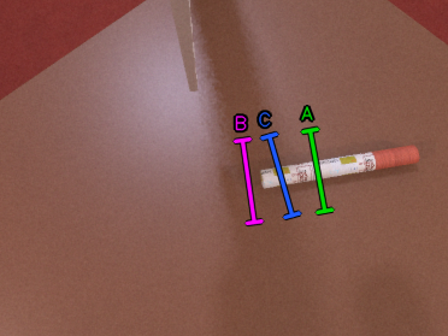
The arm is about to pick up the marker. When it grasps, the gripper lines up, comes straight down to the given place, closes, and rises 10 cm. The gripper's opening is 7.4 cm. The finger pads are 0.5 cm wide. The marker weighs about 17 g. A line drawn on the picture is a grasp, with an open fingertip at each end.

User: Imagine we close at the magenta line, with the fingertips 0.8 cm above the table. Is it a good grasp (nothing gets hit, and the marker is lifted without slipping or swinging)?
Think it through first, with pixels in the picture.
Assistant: Open fingertips: (242, 140) and (254, 222)
Way in: clear.
Between the pads: nothing. They close 1.0 cm to the side of it.
Answer: No.
